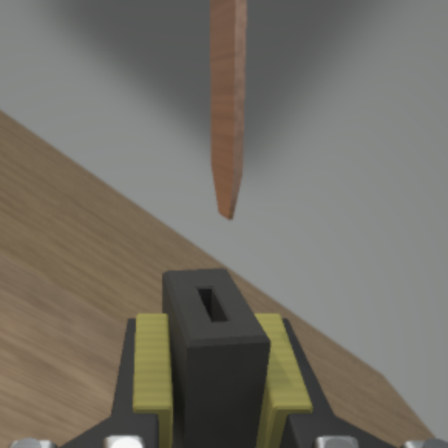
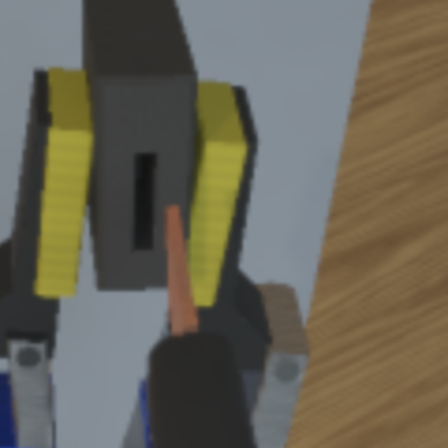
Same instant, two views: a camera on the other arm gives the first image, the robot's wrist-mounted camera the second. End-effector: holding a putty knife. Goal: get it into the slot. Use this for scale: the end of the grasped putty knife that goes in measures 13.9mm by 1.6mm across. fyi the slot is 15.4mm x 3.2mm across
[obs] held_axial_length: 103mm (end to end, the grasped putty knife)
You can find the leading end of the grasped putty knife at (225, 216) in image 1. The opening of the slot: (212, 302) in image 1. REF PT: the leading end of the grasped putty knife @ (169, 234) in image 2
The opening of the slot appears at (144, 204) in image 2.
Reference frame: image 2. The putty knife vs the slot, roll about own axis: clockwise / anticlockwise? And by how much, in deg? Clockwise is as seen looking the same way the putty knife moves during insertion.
Anticlockwise, 3°
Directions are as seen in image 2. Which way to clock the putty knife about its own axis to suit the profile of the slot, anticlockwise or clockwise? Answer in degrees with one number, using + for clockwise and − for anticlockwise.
3
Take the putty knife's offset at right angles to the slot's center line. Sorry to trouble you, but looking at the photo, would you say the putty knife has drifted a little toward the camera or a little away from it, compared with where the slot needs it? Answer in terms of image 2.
toward
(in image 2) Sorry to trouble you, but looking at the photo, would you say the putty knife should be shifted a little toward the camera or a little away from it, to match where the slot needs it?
away
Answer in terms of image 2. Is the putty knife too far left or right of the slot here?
right
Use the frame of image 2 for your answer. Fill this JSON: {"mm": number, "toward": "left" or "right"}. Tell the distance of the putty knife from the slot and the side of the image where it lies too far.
{"mm": 2.8, "toward": "right"}
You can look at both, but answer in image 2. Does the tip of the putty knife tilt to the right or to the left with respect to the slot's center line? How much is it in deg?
Right, 1°
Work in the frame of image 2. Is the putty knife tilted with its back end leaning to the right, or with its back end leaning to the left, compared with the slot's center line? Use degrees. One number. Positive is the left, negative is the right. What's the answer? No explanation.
1
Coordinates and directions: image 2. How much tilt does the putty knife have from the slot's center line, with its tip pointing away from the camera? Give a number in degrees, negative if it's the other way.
5
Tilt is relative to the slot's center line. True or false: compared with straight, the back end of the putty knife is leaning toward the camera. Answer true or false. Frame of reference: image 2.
true
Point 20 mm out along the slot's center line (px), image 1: (218, 197)
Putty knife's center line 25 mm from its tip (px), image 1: (226, 55)
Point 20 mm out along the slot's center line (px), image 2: (156, 267)
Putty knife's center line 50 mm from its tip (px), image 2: (194, 404)
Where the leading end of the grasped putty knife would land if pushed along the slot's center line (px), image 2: (159, 185)
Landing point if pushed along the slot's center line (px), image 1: (220, 296)
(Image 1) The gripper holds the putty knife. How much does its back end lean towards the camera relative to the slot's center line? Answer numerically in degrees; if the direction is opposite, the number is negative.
-4
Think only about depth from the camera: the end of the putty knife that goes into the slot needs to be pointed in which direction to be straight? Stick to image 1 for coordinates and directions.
Away from the camera
